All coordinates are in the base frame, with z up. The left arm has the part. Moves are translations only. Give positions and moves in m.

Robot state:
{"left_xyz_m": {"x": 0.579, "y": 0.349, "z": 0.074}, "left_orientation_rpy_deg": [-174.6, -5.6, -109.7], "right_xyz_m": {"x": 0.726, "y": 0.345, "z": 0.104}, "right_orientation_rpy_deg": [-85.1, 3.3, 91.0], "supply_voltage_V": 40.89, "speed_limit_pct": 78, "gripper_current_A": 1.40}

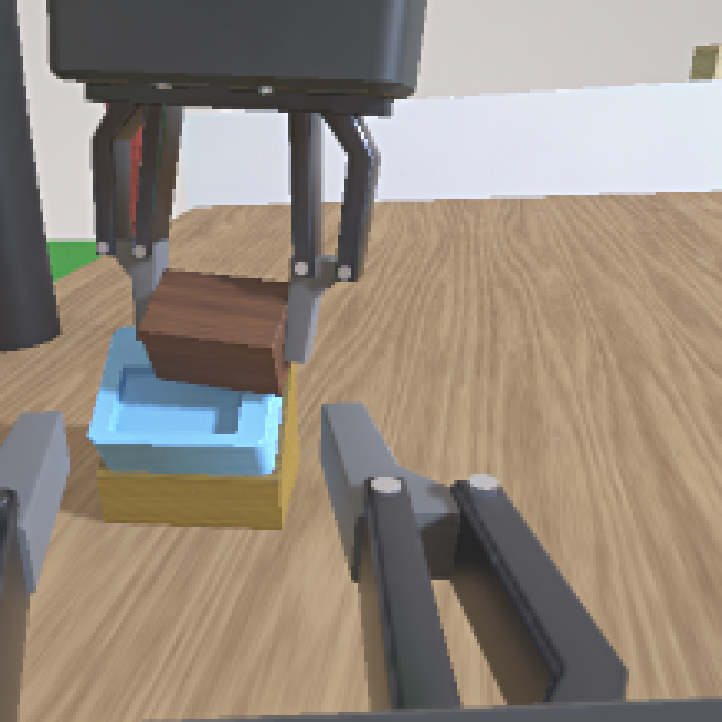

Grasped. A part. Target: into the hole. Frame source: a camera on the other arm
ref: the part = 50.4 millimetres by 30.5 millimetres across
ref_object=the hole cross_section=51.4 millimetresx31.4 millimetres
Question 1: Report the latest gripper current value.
1.40 A
